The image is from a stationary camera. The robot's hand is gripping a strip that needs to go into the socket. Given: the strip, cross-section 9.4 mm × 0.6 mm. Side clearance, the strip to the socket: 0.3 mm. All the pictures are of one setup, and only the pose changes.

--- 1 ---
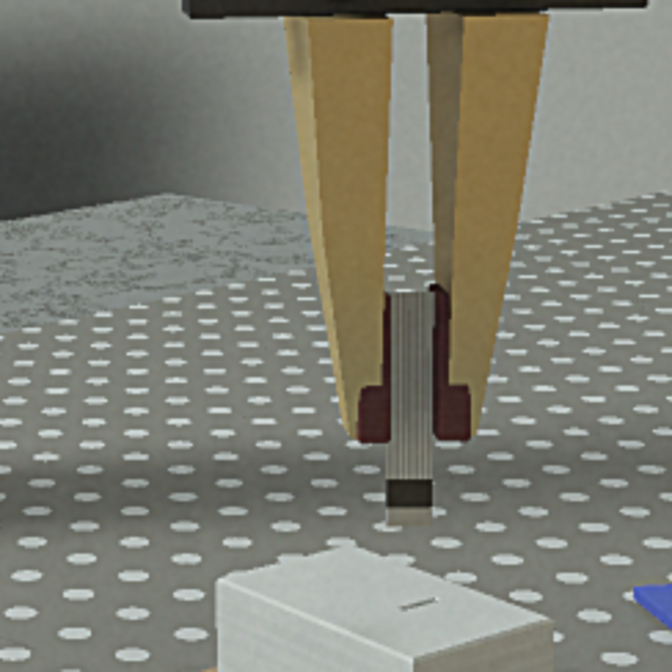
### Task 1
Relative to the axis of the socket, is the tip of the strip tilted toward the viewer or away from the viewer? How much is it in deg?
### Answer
0°

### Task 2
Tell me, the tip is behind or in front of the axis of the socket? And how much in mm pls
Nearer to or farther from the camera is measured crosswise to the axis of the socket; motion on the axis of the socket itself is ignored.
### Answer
behind, 0.7 mm

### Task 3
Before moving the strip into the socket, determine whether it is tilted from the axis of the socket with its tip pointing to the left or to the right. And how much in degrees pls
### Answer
0°

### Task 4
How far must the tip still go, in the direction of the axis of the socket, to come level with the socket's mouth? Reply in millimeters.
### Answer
16.2 mm

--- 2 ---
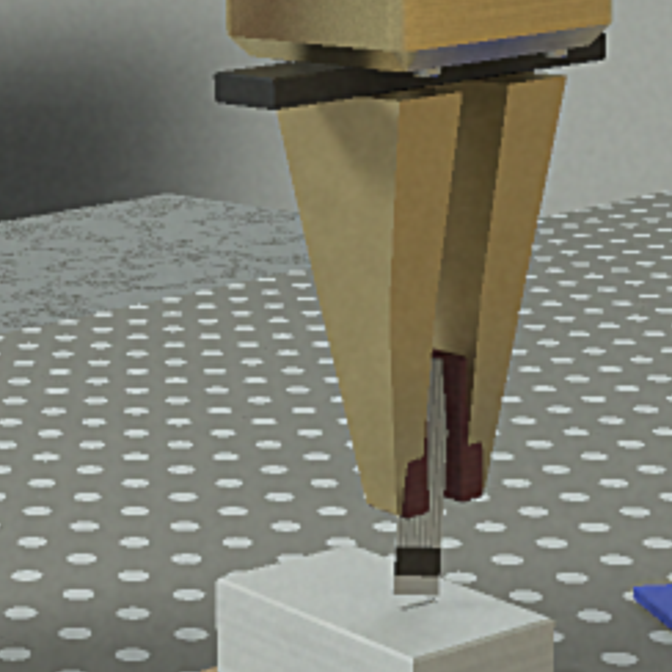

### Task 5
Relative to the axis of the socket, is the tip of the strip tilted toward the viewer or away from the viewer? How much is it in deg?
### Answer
toward, 4°

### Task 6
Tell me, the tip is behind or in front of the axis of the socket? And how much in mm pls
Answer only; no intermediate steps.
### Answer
in front, 1.5 mm

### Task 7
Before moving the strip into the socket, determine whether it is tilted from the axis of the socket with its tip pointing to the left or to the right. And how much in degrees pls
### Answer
left, 3°

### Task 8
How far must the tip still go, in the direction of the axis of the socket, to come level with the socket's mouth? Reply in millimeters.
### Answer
2.4 mm

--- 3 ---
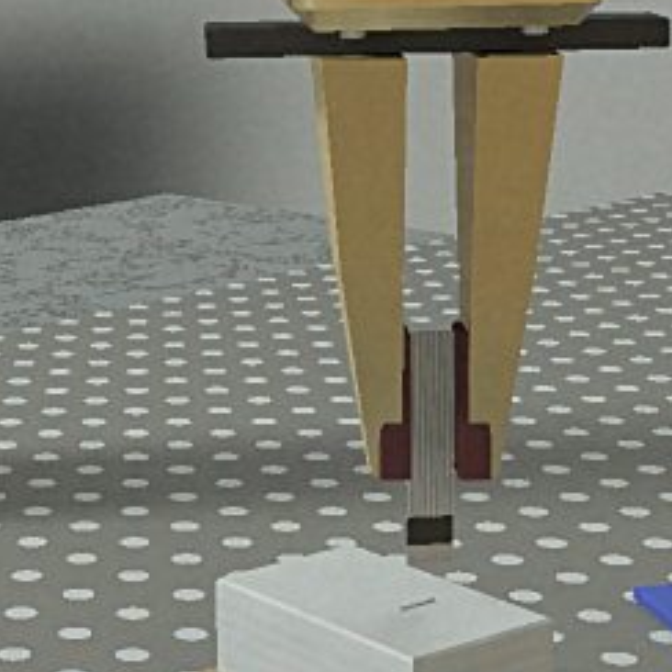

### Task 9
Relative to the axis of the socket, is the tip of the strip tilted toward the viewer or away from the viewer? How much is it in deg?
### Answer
away, 1°

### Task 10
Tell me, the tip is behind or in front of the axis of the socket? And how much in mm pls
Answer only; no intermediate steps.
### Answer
behind, 2.0 mm

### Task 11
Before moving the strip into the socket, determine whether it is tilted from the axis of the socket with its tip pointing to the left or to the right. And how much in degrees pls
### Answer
left, 1°

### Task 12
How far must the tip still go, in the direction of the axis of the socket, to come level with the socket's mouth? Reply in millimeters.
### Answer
8.2 mm

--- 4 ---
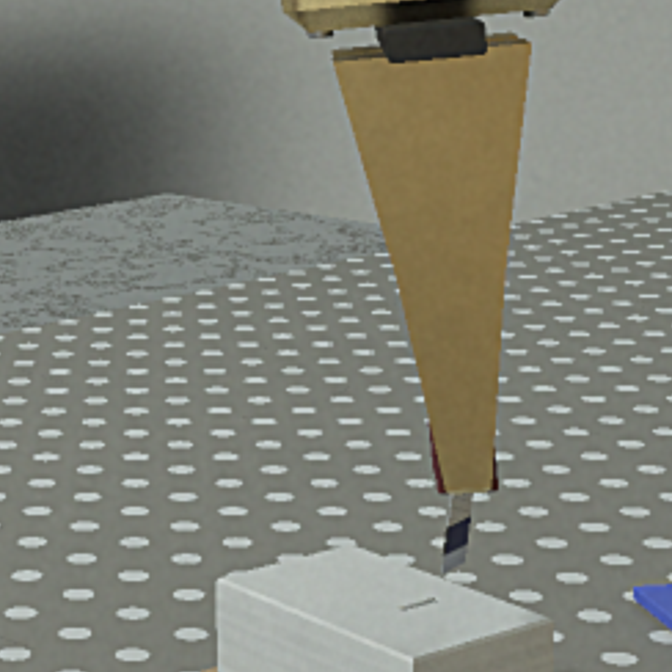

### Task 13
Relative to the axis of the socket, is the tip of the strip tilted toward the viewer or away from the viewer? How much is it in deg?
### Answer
away, 3°

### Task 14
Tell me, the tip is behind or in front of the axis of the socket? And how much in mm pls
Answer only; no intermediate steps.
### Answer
in front, 6.3 mm

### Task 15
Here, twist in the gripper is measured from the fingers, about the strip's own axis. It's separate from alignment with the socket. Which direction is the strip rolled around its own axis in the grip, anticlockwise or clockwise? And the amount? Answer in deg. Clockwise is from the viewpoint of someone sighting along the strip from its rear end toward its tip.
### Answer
clockwise, 30°

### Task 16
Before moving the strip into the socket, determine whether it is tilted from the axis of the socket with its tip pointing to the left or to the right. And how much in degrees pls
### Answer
left, 7°

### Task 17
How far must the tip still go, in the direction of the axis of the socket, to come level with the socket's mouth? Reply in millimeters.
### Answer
10.1 mm

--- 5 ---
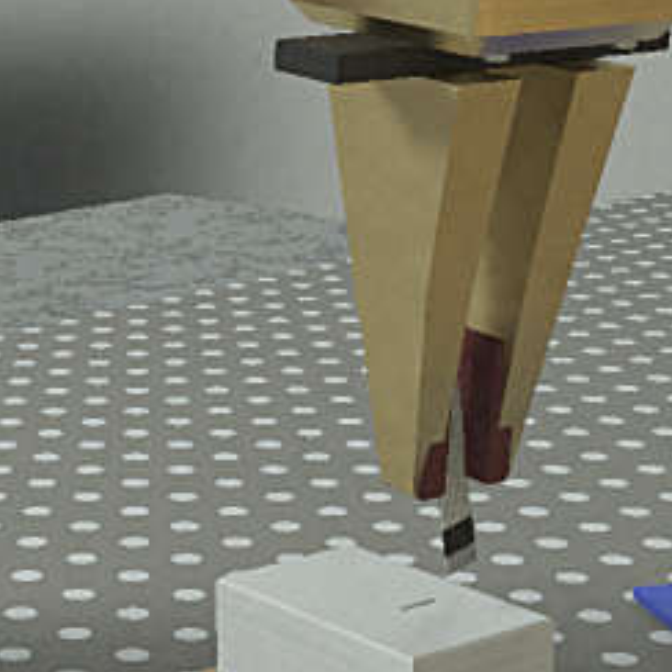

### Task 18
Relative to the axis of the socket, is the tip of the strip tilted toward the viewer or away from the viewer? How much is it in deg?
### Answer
away, 6°

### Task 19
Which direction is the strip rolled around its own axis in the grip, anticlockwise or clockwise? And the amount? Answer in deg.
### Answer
anticlockwise, 8°

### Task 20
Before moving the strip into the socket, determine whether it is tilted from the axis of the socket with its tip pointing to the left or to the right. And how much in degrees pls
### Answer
right, 6°

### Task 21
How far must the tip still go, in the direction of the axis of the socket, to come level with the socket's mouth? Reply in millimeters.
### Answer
7.6 mm

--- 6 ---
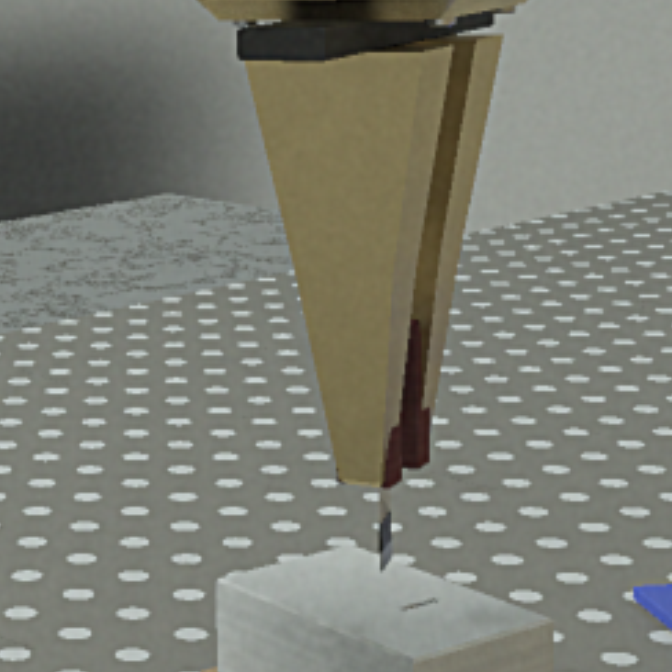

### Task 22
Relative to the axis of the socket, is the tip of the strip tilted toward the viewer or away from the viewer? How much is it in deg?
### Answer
toward, 1°

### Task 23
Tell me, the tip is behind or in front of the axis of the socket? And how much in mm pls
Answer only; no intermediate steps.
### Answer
in front, 6.9 mm

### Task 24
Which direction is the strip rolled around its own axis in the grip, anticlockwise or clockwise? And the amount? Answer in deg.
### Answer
anticlockwise, 10°

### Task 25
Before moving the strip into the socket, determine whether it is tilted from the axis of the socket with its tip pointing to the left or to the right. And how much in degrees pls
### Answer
right, 1°

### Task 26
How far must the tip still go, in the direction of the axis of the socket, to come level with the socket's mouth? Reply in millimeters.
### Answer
10.4 mm

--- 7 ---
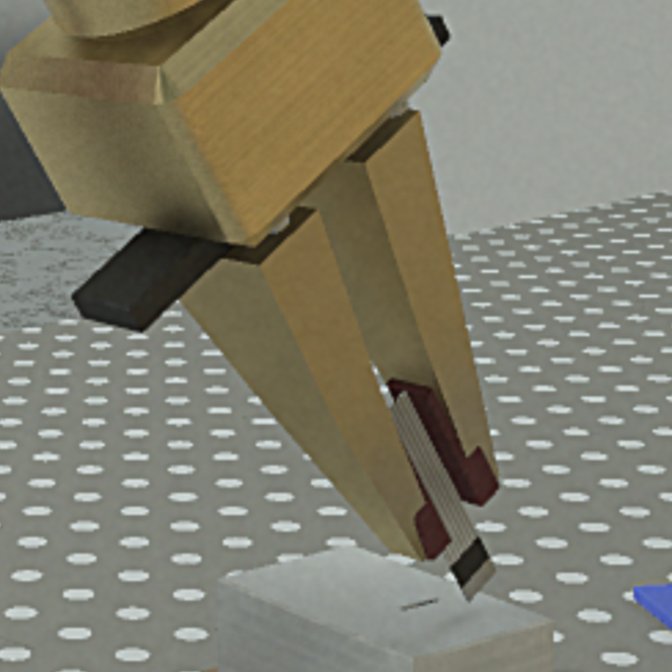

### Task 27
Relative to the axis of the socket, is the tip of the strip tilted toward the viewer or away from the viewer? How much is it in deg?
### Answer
away, 23°

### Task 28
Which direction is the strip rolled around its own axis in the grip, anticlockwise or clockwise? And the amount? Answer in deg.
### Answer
0°

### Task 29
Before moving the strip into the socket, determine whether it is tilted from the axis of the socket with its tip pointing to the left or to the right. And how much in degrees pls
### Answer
right, 21°

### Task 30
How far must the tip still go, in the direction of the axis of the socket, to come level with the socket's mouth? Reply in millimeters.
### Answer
4.1 mm

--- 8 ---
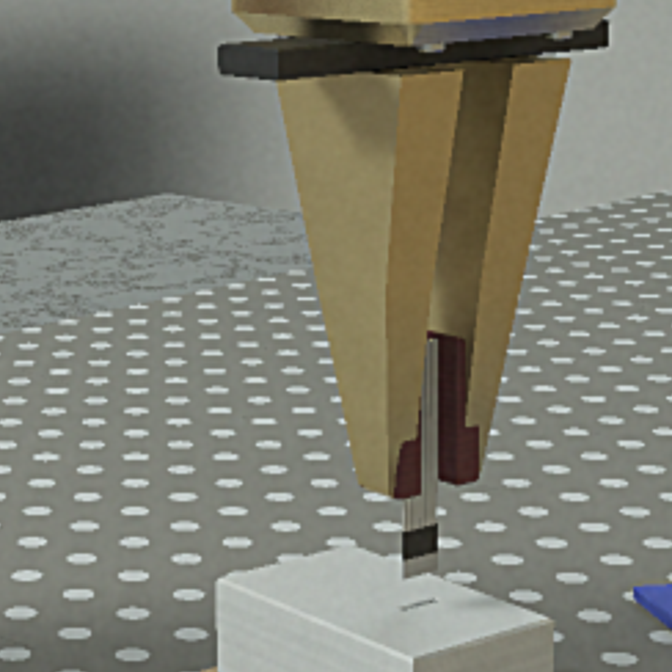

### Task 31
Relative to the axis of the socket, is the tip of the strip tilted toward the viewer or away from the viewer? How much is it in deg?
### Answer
0°

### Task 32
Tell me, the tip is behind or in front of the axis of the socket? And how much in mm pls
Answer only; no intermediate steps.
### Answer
0.0 mm

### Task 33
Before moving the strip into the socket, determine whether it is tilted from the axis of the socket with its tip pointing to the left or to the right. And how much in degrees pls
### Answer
0°

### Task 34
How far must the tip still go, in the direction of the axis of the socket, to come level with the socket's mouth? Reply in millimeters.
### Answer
6.2 mm
